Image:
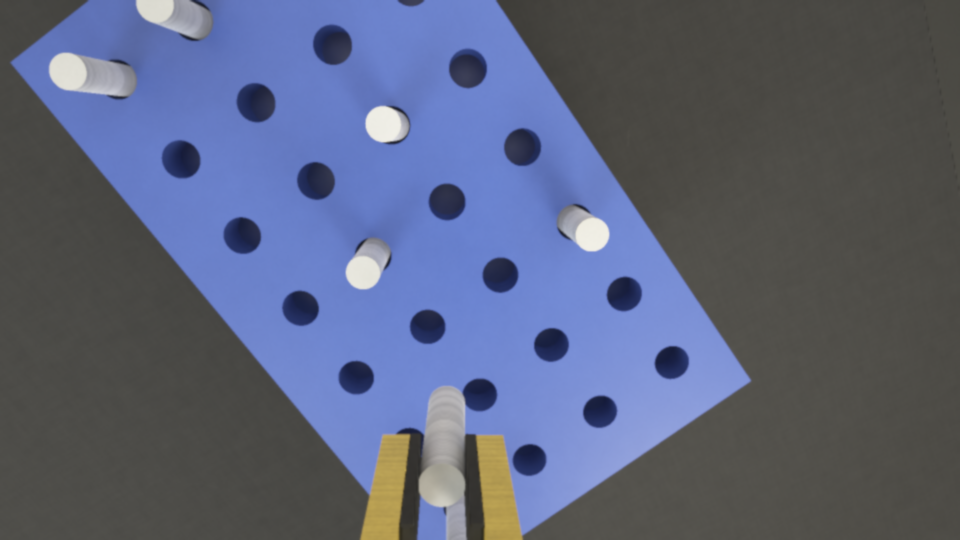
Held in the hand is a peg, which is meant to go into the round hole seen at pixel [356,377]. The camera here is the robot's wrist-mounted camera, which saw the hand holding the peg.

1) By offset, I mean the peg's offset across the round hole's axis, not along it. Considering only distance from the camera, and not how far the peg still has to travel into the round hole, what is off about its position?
It is too close to the camera
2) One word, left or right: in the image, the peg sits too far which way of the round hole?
right
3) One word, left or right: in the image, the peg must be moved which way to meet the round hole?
left
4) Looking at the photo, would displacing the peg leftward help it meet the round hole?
Yes
